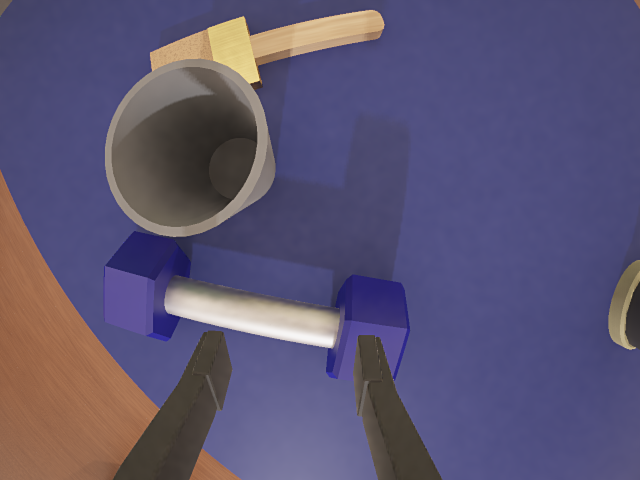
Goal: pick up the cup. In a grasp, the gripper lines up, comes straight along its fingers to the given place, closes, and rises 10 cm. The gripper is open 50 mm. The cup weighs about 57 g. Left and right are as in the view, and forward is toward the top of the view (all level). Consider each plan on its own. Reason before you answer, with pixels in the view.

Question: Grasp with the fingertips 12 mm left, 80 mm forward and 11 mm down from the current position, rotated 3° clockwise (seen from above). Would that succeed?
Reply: Open fingertips: (200, 147) and (324, 150)
Their height above the table: 79 mm
Way in: clear.
The fingers overlap it by 22 mm from their tips.
Width at the pads: 6 mm
Once gripped, the pads press on it about 10° from head-on.
Weight: about 57 g
Center of mass: (218, 160)
The pads can hold that.
Answer: Yes.

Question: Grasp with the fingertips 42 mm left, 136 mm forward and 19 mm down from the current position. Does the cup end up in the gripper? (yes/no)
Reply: Open fingertips: (157, 47) and (257, 34)
Their height above the table: 72 mm
Way in: clear.
Between the pads: nothing. They close 2 mm to the side of it.
Answer: no

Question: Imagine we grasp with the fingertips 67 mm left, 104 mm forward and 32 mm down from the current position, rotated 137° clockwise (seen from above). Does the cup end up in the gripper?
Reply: Open fingertips: (130, 150) and (198, 79)
Their height above the table: 59 mm
Way in: clear.
The fingers overlap it by 14 mm from their tips.
They meet a corner or a slope.
That's too steep for friction to hold.
Answer: No.

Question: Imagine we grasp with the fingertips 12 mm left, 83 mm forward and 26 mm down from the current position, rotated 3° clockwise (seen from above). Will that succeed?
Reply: Open fingertips: (212, 146) and (323, 149)
Their height above the table: 65 mm
Way in: clear.
The fingers overlap it by 38 mm from their tips.
Width at the pads: 8 mm
Once gripped, the pads press on it about 5° from head-on.
Weight: about 57 g
Center of mass: (218, 160)
The pads can hold that.
Answer: Yes

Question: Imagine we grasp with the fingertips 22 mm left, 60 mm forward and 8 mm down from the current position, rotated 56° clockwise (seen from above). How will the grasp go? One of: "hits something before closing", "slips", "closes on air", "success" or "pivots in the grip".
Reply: Open fingertips: (201, 147) and (268, 253)
Their height above the table: 83 mm
Way in: clear.
The fingers overlap it by 18 mm from their tips.
Width at the pads: 7 mm
Once gripped, the pads press on it about 15° from head-on.
Weight: about 57 g
Center of mass: (218, 160)
The pads can hold that.
Answer: success

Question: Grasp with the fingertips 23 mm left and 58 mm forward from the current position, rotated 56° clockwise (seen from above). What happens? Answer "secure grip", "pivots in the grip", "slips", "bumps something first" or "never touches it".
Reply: Open fingertips: (190, 148) and (261, 260)
Their height above the table: 91 mm
Way in: clear.
The fingers overlap it by 9 mm from their tips.
Width at the pads: 6 mm
Once gripped, the pads press on it about 10° from head-on.
Weight: about 57 g
Center of mass: (218, 160)
The pads can hold that.
Answer: secure grip
